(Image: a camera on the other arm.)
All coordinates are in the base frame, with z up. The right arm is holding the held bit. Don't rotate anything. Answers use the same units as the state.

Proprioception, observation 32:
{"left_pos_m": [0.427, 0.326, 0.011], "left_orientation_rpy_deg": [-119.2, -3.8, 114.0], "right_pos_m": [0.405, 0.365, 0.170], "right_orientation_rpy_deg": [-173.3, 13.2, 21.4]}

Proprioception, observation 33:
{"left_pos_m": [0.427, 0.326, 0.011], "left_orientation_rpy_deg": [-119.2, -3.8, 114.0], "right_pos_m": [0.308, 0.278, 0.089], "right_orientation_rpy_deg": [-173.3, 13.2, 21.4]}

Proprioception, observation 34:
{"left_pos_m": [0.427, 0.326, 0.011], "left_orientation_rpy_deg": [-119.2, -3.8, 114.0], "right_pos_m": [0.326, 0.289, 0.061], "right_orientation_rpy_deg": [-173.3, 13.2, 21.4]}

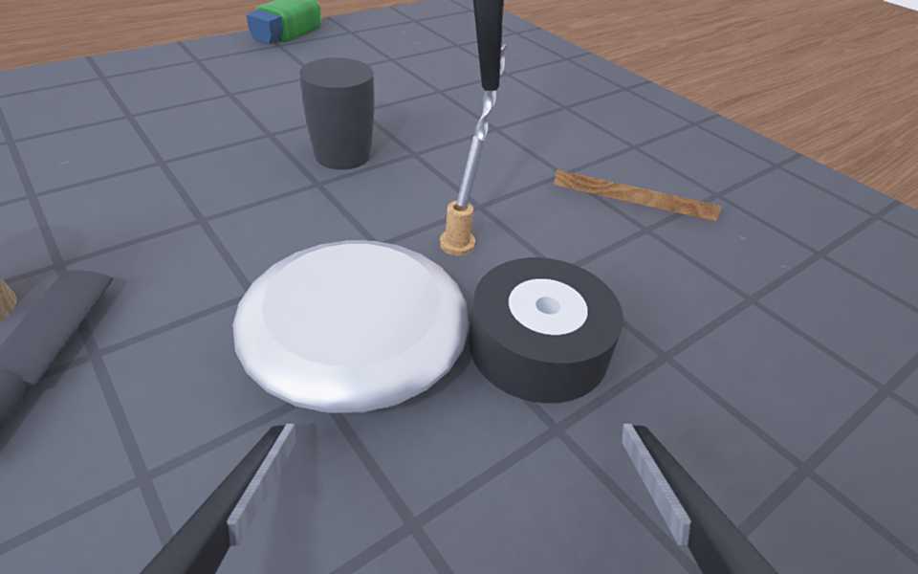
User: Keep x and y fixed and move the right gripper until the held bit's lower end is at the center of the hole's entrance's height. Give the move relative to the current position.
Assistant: [0.000, 0.000, -0.001]

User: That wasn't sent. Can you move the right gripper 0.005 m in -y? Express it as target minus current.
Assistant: [0.000, -0.005, 0.000]

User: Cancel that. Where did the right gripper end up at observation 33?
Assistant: [0.308, 0.278, 0.089]
